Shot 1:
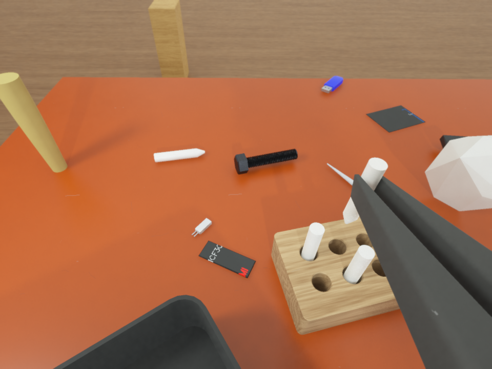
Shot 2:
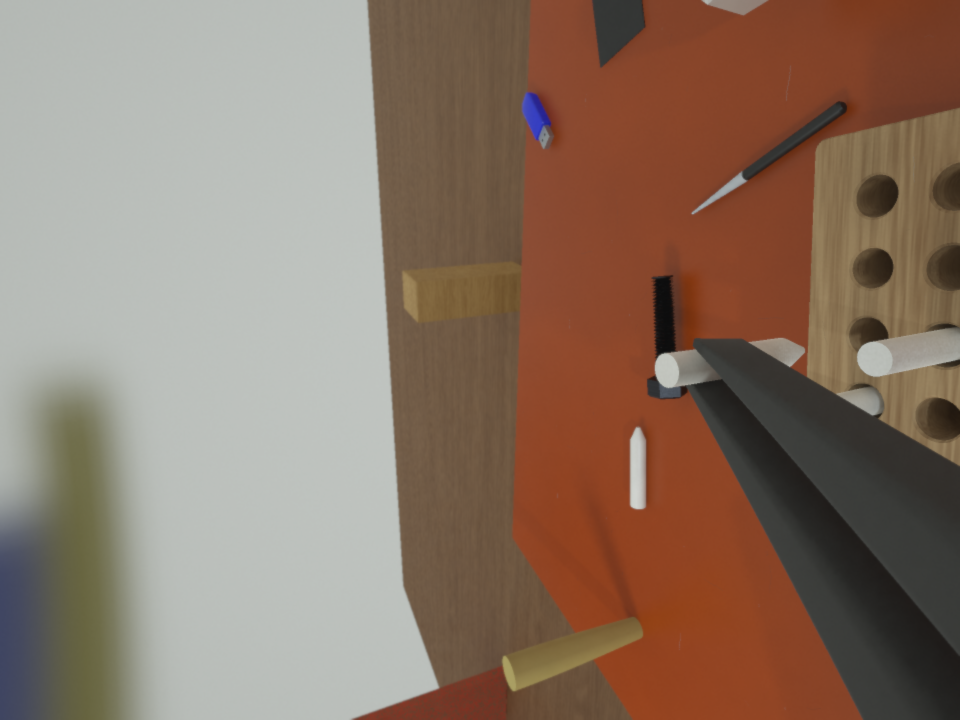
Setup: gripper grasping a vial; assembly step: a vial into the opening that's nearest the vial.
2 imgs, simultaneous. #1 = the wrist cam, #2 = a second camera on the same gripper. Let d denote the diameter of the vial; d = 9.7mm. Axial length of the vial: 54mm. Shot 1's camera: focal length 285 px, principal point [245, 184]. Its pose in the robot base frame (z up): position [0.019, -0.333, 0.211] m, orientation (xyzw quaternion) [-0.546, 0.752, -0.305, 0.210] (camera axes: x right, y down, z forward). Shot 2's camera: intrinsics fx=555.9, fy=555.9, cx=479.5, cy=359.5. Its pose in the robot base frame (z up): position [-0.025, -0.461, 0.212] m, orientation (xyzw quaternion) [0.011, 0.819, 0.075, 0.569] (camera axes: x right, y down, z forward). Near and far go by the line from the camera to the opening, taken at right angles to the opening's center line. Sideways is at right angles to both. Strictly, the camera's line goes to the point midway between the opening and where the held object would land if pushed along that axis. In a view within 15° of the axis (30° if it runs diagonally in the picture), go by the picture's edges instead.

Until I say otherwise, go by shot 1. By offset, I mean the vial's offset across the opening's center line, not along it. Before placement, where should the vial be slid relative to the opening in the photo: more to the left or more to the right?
It should be slid more to the right.

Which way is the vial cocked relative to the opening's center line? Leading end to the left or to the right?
left

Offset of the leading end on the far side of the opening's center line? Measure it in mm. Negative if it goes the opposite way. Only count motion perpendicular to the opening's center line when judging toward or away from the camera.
0.0
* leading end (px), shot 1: [346, 222]
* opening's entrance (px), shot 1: [337, 246]
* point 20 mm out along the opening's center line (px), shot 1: [344, 230]
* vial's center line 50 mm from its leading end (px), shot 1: [375, 169]
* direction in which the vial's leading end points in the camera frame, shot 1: [-0.05, 0.67, 0.74]
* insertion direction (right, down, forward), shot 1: [-0.02, 0.69, 0.73]
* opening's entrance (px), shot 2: [866, 337]
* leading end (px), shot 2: [801, 350]
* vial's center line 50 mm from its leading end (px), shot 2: [677, 369]
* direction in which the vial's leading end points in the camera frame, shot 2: [0.92, -0.11, 0.37]
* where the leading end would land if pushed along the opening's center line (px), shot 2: [863, 339]
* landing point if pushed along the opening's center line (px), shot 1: [335, 245]

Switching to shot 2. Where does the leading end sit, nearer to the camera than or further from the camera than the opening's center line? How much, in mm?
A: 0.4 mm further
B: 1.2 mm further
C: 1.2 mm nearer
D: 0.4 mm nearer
B
